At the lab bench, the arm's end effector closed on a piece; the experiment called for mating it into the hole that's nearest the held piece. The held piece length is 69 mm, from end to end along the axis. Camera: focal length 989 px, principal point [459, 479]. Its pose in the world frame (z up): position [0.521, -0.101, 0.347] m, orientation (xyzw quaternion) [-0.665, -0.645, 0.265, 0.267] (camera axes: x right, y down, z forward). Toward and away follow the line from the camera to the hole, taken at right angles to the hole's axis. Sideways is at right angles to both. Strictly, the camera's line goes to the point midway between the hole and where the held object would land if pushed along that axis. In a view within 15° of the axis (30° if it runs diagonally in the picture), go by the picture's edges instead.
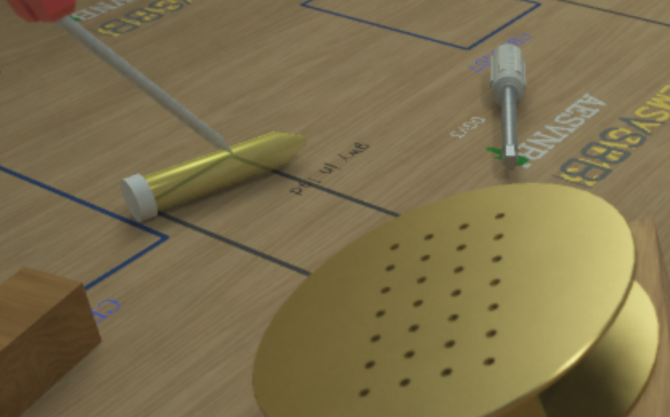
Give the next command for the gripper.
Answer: Swing the piece's tail end 21° to the right and 13° further from the camera, pivoting on its tip. Move the piece 0.7 mm to the left. Then push it straight in.
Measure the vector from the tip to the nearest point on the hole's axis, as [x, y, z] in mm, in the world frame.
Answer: [0.5, -0.5, -0.2]
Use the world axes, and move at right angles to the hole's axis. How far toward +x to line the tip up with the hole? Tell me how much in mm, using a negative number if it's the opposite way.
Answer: +0.5
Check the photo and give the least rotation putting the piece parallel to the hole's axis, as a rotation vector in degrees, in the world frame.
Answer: [-15, -17, -7]
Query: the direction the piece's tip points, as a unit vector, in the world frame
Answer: [-0.29, 0.56, -0.78]
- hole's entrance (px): [364, 392]
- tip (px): [232, 152]
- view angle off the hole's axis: 56°
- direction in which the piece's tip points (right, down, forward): [0.56, 0.32, 0.76]
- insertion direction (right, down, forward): [0.35, 0.67, 0.65]
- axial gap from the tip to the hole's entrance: 62.5 mm
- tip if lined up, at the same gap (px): [229, 155]
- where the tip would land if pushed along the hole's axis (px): [366, 390]
